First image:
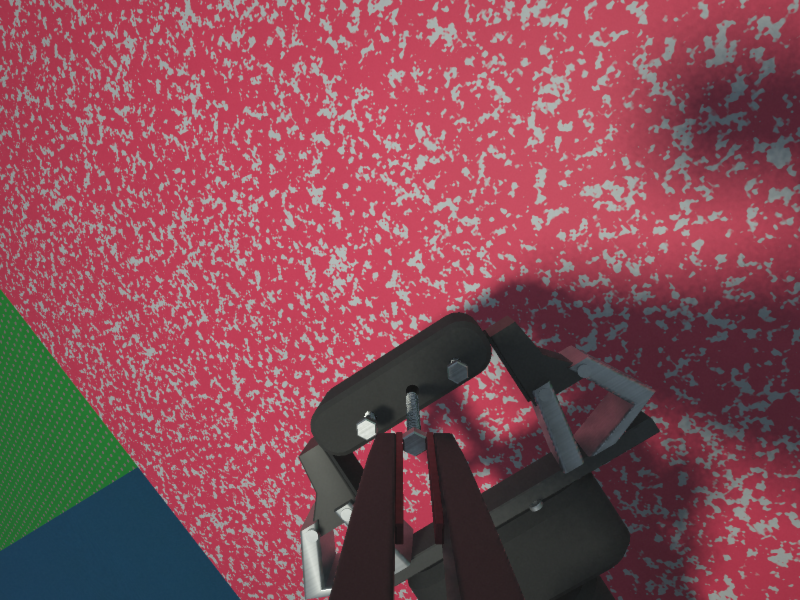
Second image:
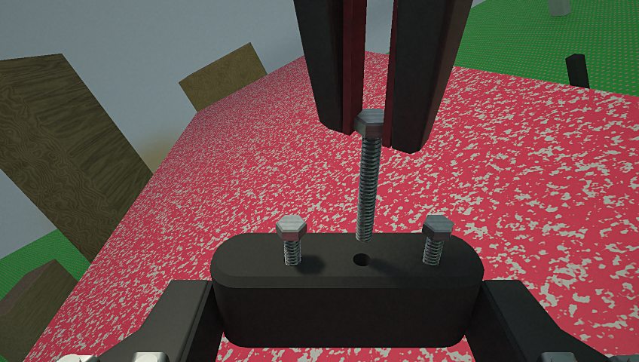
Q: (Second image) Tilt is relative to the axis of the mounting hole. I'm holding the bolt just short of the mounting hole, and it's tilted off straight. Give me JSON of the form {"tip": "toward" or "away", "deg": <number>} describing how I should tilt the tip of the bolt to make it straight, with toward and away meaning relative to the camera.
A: {"tip": "toward", "deg": 6}
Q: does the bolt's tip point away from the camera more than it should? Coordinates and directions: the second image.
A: yes
